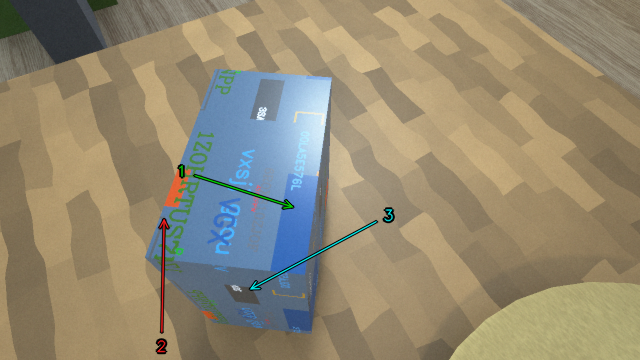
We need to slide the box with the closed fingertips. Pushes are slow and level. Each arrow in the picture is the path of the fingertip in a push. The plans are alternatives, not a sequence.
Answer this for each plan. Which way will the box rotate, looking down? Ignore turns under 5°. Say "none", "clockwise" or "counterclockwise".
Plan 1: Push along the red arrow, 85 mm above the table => clockwise
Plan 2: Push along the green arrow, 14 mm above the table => clockwise
